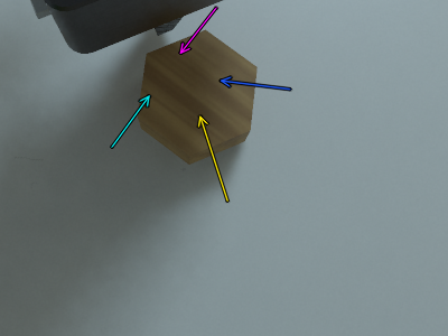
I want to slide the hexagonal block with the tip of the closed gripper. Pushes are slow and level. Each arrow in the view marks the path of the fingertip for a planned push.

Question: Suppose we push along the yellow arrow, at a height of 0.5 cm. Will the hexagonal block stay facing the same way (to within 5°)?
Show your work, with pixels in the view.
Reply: The push goes from (227, 201) to (200, 116).
In the view, it goes mostly up.
The center of mass is at (197, 98). Projected to the push's height, it's at (196, 103).
The push's line passes through the center of mass.
Pushing up, through the center of mass, slides it with almost no turn.
Answer: Yes.
